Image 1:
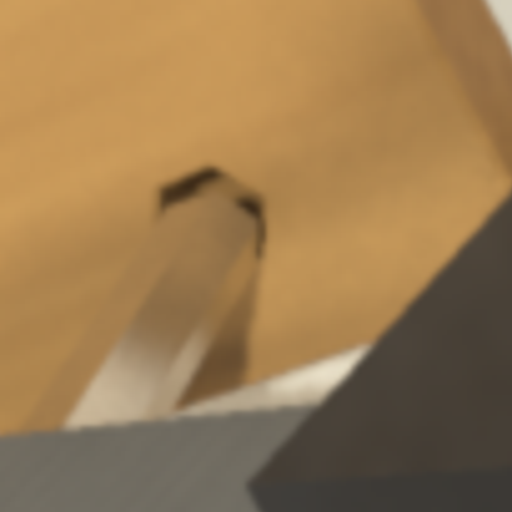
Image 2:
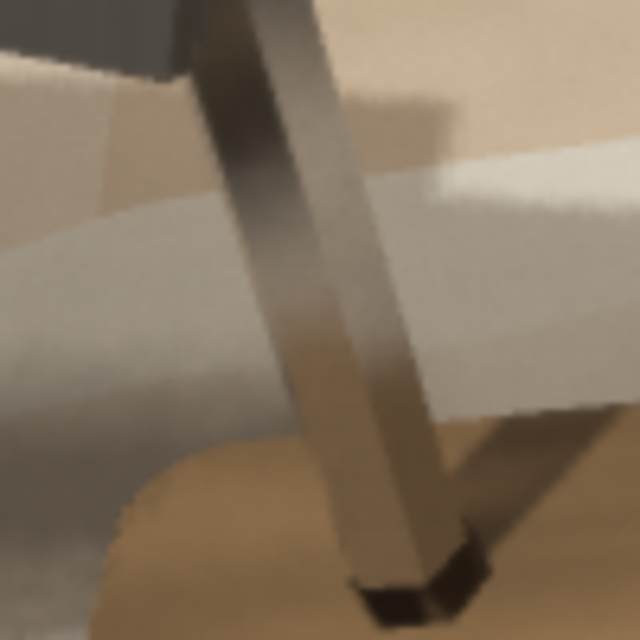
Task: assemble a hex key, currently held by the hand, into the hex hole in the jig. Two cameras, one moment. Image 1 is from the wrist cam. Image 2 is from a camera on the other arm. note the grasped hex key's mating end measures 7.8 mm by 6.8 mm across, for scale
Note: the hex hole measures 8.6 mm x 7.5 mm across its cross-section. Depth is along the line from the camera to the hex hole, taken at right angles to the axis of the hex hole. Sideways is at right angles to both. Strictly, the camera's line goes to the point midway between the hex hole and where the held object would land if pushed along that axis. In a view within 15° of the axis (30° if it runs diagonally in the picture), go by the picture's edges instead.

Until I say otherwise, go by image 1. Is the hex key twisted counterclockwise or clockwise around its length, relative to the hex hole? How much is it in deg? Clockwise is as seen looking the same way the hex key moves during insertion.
Clockwise, 4°

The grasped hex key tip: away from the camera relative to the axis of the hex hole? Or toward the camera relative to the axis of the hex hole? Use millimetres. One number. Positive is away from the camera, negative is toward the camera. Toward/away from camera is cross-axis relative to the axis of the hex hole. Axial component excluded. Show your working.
Image 1: tip at [212, 235], hex hole at [208, 222]
Image 2: tip at [404, 548], hex hole at [423, 574]
Let g be the gap along the axis, d the offset away from image 1's camera, and s the offset to the right in image 1
s ≈ 0.7 mm
In image 1 it looks 0.7 mm out along the axis: 0.51 g + 0.86 d = 0.7
In image 2 it looks -0.6 mm across the axis (right is positive): 0.97 d - 0.23 s = -0.6
Solving: g = 2.1 mm, d = -0.5 mm
=> -0.5
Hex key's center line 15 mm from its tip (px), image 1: [150, 334]
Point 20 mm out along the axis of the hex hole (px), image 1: [120, 351]
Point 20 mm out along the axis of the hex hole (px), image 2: [354, 344]
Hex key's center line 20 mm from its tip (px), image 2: [330, 310]
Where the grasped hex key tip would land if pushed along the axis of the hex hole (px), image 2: [411, 570]
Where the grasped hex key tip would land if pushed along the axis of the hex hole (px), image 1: [220, 222]

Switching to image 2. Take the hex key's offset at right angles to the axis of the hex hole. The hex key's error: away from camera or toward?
Away from the camera.

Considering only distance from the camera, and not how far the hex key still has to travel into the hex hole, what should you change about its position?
Move it closer to the camera
